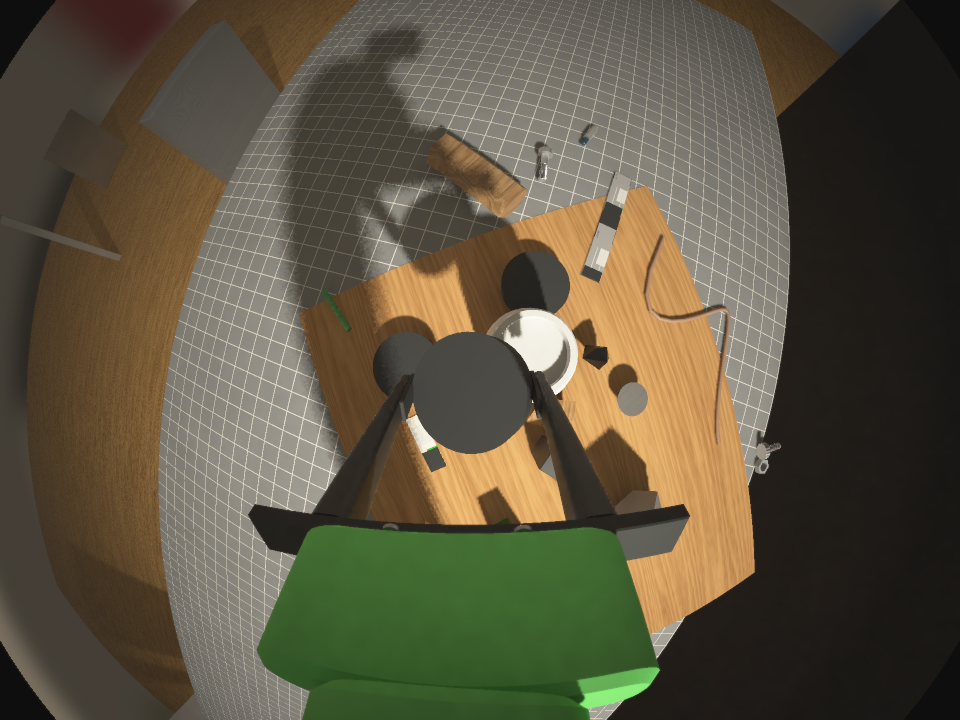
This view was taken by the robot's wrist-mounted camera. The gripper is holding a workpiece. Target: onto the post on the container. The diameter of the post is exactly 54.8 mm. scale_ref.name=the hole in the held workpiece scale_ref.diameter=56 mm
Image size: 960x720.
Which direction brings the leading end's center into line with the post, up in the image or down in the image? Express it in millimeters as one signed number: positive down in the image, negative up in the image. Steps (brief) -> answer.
Leading end at (477, 391), post at (534, 353)
Gap along the axis ≈ 20.4 mm
Pushed straight on, it lands at (478, 389)
Its miss has a component of 35.7 px down in the image
Scale that way ≈ 1.69 px/mm
Offset = 35.7 / 1.69 = 21.1 mm
So: -21.1
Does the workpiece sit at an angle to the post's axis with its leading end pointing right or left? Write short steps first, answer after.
Leading end at (477, 391)
10 mm back along its center line: (471, 392)
If it were straight, that would be at (476, 392)
The difference has a component of 5.7 px left
At about 1.97 px/mm, that's 5.7 / 1.97 = 2.9 mm
Its tail end leans asin(2.9 / 10) = 17° that way, so its leading end points right
So: Right
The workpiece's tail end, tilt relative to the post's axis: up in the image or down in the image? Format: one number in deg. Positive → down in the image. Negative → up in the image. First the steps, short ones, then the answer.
Leading end at (477, 391)
10 mm back along its center line: (471, 392)
If it were straight, that would be at (476, 392)
The difference has a component of 0.5 px down in the image
At about 1.97 px/mm, that's 0.5 / 1.97 = 0.3 mm
Its tail end leans asin(0.3 / 10) = 2° that way, so its leading end points up in the image
So: 2
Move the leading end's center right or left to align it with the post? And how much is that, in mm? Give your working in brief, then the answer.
Leading end at (477, 391), post at (534, 353)
Gap along the axis ≈ 20.4 mm
Pushed straight on, it lands at (478, 389)
Its miss has a component of 55.5 px left
Scale that way ≈ 1.68 px/mm
Offset = 55.5 / 1.68 = 33.0 mm
So: 33.0 mm right
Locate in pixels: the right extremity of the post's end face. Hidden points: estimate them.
(576, 353)
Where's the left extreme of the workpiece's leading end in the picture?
(426, 389)
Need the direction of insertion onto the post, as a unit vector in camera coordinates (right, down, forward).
[0.03, 0.03, 1.00]
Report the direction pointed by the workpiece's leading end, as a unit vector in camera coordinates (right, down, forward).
[0.32, 0.00, 0.95]
